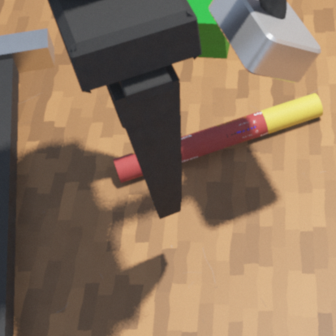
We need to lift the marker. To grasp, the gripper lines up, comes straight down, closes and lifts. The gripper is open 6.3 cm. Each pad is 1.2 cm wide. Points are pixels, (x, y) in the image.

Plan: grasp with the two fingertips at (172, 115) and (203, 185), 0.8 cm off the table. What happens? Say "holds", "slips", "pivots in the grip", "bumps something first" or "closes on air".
holds
